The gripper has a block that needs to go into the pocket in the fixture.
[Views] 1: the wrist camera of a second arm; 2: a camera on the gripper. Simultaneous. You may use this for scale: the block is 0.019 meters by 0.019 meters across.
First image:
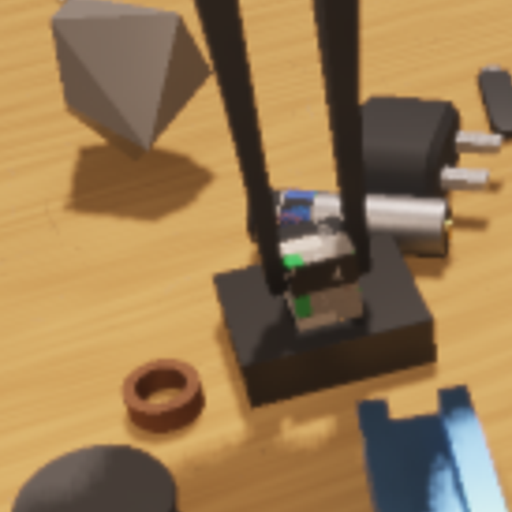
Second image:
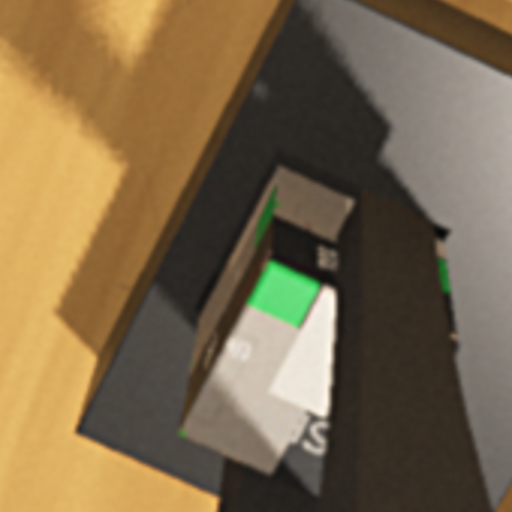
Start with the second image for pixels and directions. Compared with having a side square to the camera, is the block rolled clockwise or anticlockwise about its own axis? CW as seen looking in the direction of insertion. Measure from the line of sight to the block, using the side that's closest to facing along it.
Clockwise

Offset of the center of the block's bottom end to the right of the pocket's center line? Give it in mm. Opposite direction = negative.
0.0
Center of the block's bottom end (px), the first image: [323, 304]
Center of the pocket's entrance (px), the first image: [323, 310]
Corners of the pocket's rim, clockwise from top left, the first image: [282, 297], [347, 282], [366, 322], [298, 339]
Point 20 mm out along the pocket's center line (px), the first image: [314, 252]
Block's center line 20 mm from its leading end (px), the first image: [314, 245]
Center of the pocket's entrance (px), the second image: [321, 270]
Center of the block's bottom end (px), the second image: [321, 279]
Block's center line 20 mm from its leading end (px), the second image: [318, 381]
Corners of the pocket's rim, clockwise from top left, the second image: [277, 147], [451, 230], [364, 388], [193, 309]
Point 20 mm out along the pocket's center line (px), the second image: [317, 368]
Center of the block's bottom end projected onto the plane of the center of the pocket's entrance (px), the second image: [321, 271]
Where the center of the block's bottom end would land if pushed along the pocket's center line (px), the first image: [324, 310]
